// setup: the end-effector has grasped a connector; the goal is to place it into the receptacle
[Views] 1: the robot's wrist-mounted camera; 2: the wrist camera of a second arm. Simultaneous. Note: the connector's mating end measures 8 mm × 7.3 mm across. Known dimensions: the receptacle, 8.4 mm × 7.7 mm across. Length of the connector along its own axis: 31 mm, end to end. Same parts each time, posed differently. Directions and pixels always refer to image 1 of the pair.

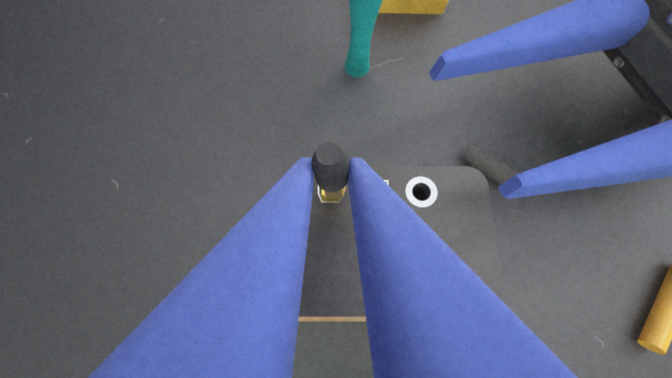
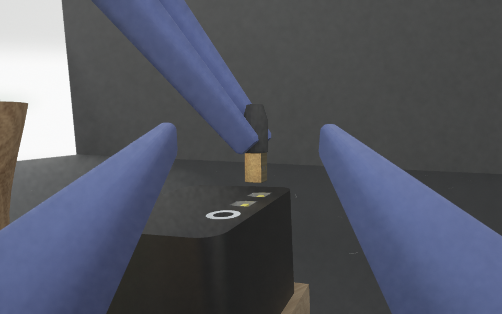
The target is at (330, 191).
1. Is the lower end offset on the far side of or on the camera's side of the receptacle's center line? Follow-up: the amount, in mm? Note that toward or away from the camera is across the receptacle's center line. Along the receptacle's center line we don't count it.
camera's side, 0.6 mm

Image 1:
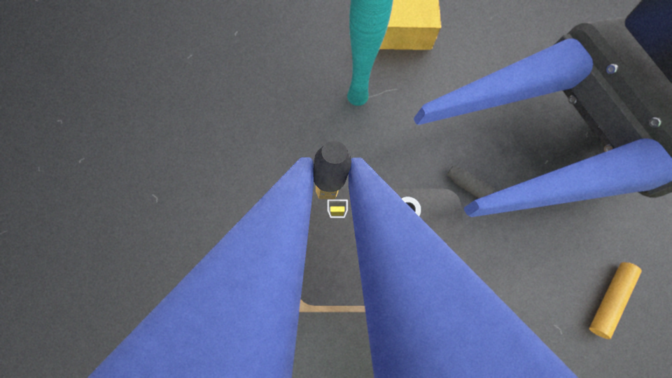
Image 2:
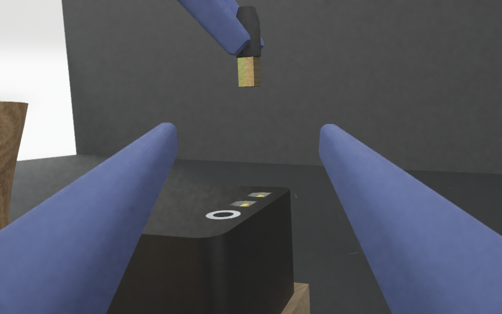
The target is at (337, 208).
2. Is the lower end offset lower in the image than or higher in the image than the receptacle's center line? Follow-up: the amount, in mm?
lower, 3.7 mm

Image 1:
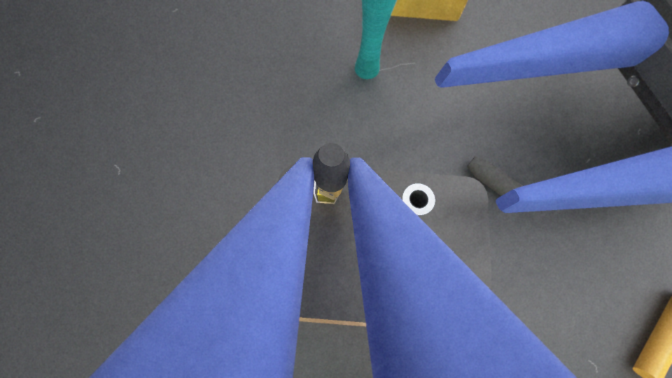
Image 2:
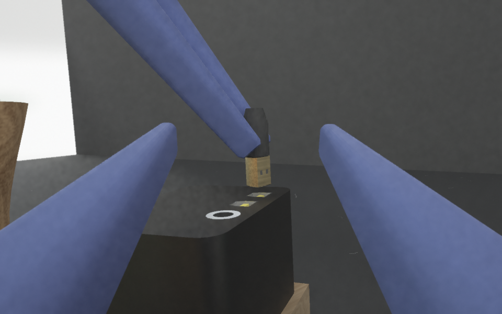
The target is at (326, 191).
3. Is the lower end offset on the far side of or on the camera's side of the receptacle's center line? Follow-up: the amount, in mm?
far side, 0.2 mm
